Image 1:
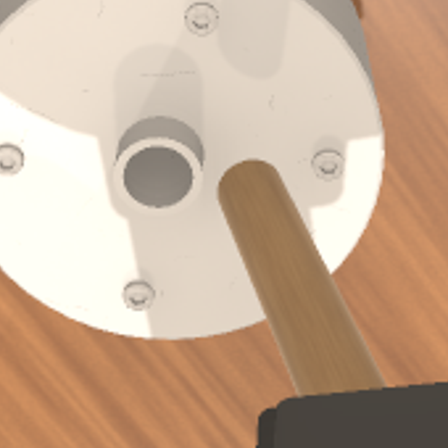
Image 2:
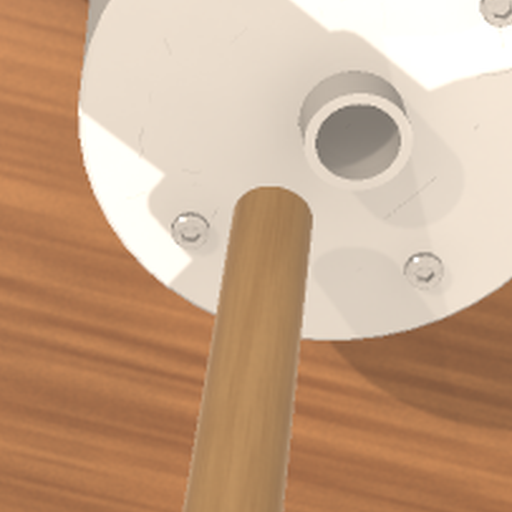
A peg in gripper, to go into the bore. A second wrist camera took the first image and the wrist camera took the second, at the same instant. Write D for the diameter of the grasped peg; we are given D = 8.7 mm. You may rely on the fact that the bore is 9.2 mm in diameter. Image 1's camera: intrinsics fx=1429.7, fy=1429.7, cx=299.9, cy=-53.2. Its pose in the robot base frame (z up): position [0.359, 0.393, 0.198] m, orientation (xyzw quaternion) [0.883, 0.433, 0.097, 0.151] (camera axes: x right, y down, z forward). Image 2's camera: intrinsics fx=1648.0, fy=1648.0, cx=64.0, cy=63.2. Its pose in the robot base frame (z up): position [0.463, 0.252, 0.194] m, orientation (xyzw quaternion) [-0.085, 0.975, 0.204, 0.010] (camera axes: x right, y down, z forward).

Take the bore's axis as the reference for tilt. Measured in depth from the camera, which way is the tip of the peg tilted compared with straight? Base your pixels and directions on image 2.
Toward the camera
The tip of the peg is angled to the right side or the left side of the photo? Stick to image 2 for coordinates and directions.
It is angled to the right side.
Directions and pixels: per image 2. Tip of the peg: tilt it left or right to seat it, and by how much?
Left by 10°
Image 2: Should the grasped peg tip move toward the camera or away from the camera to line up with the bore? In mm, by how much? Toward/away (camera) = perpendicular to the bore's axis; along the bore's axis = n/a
toward, 5.8 mm
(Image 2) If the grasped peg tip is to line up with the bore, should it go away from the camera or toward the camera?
toward
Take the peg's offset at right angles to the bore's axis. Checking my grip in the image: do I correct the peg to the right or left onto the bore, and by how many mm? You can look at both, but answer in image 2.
Right, 10.6 mm
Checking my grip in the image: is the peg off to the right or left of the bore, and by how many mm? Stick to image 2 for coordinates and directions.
Left, 10.6 mm
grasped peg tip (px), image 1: (249, 189)
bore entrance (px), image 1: (158, 177)
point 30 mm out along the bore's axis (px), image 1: (144, 310)
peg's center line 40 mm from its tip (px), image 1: (332, 369)
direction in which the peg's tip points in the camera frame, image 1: [-0.25, -0.32, 0.92]
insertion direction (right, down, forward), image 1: [-0.04, -0.35, 0.94]
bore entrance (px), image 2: (358, 142)
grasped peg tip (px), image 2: (272, 218)
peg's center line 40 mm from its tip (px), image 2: (235, 491)
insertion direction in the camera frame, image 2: [0.05, -0.40, 0.92]
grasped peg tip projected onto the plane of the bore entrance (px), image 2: (271, 205)
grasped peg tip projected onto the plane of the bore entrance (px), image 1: (249, 178)
